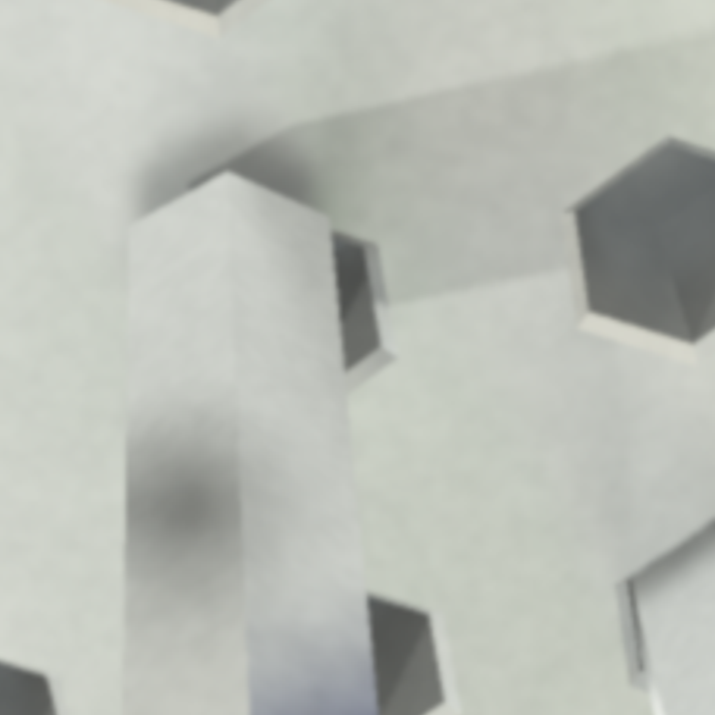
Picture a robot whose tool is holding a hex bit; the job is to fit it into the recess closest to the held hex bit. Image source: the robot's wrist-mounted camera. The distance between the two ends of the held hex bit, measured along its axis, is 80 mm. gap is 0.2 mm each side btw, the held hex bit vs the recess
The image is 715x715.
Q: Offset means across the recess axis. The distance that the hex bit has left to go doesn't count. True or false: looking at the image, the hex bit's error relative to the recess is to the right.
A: False
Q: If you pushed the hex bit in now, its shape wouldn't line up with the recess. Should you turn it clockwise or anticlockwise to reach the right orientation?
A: Turn it anticlockwise.
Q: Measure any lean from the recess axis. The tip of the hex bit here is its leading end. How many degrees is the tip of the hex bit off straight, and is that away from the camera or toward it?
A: 3°, toward the camera
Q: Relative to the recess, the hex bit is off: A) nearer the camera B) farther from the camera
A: A
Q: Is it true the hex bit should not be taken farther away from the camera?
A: No
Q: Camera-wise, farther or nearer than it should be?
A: Nearer
